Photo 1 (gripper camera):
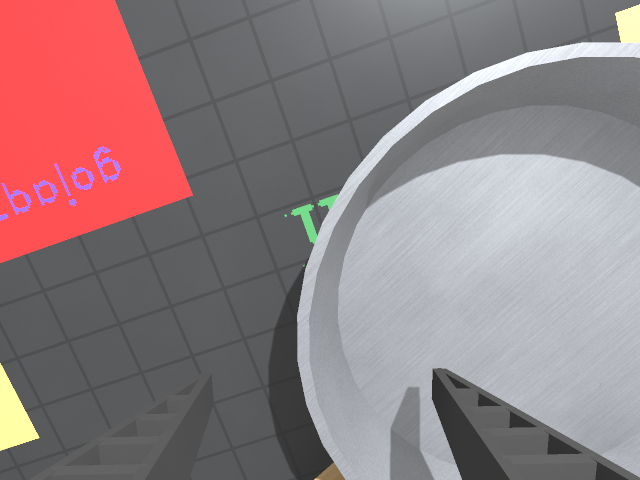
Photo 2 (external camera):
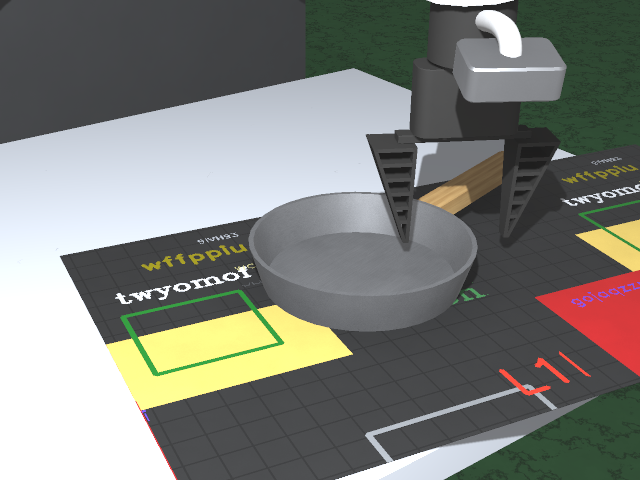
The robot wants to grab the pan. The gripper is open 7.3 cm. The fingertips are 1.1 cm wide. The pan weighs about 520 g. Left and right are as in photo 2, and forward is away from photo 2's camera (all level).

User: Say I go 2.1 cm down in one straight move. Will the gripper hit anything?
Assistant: Yes.
